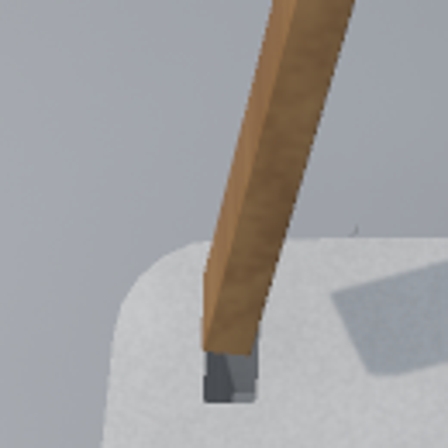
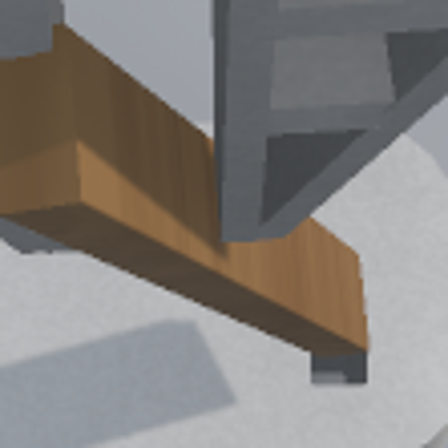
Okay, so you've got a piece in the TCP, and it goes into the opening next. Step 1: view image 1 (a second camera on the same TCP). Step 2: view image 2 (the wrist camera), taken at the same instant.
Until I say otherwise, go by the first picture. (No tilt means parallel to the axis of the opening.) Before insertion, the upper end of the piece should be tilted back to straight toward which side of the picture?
Left
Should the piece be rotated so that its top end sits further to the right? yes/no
no
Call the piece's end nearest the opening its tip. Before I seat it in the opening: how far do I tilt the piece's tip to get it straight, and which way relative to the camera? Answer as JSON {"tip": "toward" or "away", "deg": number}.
{"tip": "away", "deg": 10}
